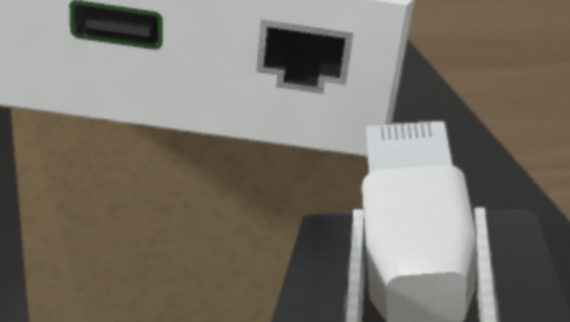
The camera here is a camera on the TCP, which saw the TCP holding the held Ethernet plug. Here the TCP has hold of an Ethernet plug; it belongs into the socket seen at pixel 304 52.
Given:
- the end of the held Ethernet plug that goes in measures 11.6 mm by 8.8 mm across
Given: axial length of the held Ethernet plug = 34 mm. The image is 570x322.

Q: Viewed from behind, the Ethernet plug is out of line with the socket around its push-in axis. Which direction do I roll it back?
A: Clockwise
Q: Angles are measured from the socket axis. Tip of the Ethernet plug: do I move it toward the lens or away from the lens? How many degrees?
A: Away from the lens, 4°
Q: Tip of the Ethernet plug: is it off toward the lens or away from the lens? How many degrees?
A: Toward the lens, 4°
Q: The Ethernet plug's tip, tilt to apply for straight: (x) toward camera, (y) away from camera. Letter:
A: y
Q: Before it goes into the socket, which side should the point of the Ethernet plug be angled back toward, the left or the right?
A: It should be angled back toward the right.
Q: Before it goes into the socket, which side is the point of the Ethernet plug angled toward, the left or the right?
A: It's angled toward the left.
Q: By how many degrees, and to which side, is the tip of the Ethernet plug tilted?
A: 5° to the left
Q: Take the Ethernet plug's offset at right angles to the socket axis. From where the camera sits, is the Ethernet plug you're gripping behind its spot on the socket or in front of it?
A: Behind
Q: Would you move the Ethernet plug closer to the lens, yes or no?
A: Yes
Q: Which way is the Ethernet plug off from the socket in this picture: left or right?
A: right
